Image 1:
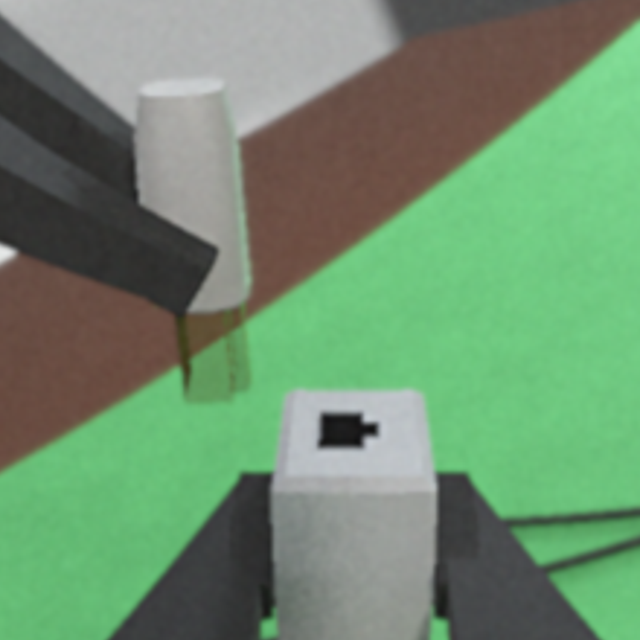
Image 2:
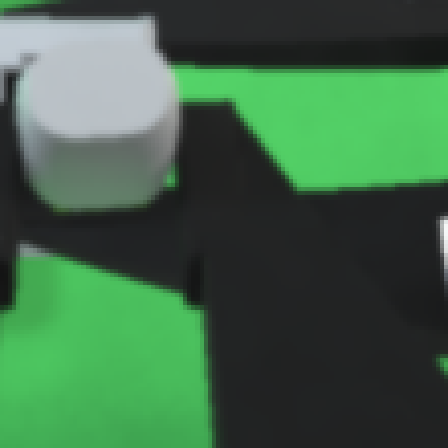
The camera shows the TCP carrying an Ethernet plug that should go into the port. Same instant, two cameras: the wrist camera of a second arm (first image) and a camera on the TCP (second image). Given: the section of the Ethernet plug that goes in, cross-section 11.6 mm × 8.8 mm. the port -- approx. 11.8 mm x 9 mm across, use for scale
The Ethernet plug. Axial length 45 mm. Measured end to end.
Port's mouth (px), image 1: [341, 430]
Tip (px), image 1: [212, 386]
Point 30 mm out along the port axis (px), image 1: [340, 253]
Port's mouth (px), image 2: [46, 93]
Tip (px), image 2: [99, 186]
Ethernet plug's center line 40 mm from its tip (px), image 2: [98, 100]
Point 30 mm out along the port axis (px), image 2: [44, 9]
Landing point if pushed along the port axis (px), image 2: [97, 208]
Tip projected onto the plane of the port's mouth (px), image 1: [215, 448]
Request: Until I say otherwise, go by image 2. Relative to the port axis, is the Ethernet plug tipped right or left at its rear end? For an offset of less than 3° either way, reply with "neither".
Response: neither
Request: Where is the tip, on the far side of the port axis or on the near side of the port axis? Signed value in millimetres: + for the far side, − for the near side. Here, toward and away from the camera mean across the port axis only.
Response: -18
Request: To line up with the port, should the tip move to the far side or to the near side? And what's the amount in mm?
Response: Far side, 18 mm
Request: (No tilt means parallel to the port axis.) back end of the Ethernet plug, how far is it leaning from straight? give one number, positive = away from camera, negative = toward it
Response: -3.9°
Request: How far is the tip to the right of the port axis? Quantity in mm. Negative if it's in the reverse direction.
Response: 7
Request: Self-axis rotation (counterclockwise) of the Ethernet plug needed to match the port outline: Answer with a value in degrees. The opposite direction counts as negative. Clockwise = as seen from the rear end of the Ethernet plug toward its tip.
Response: -3.7
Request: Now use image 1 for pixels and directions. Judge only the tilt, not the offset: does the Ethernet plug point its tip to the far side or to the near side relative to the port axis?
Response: Near side
